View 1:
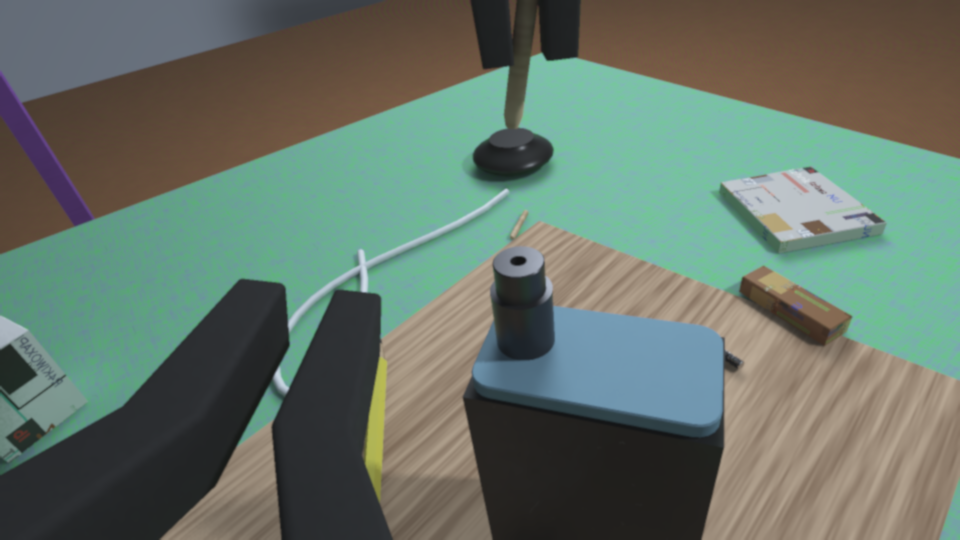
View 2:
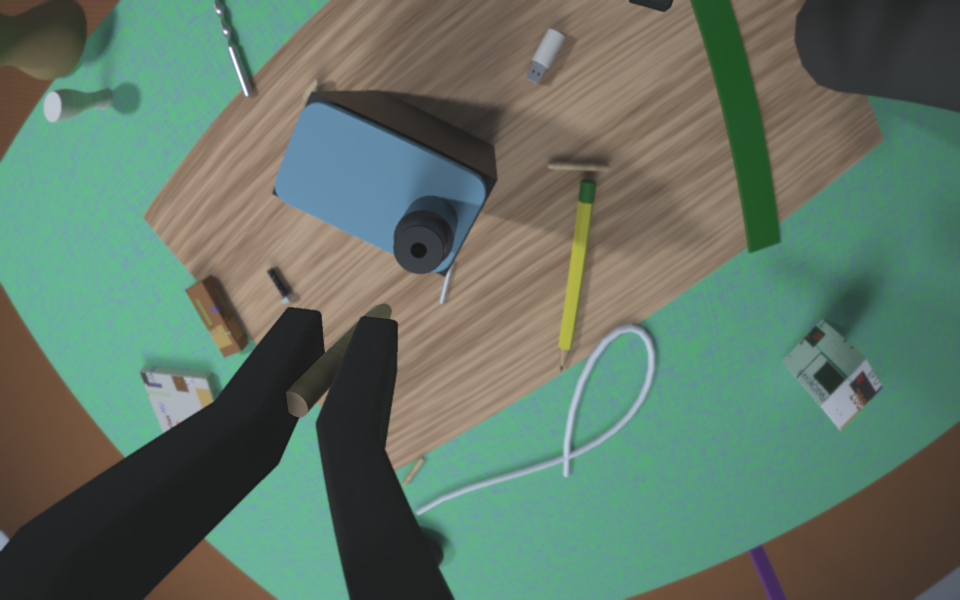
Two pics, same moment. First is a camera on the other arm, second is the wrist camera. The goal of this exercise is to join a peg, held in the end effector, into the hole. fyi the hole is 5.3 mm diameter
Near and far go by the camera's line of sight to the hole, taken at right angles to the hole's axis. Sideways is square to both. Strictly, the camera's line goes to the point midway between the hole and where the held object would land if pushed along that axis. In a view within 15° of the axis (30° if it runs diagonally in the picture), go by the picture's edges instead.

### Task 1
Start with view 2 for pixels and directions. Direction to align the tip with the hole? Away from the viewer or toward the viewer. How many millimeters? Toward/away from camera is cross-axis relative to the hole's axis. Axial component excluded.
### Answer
away, 0.3 mm

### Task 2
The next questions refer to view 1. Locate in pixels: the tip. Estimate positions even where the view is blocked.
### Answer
(511, 126)

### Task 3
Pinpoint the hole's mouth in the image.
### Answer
(518, 260)

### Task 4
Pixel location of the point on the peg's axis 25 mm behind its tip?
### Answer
(524, 27)

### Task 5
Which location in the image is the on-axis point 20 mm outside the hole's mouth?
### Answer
(513, 206)

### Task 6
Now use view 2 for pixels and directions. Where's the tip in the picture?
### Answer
(385, 310)

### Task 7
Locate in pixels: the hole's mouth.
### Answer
(418, 250)

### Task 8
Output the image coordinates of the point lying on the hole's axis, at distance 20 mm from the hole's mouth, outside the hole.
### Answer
(408, 273)

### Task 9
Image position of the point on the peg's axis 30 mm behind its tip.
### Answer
(321, 376)

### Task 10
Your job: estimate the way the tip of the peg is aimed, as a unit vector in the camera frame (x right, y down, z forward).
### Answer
[0.21, -0.37, 0.90]

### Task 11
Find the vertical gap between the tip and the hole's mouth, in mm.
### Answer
45.2 mm

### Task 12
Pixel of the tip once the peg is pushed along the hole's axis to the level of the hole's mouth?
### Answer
(413, 247)

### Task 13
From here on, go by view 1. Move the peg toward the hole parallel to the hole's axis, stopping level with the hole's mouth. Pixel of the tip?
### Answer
(523, 261)

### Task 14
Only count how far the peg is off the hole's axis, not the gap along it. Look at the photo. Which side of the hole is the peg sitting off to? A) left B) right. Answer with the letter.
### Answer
B

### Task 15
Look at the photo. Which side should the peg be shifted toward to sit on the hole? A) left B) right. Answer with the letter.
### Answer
A

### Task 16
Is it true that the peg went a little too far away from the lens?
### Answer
No
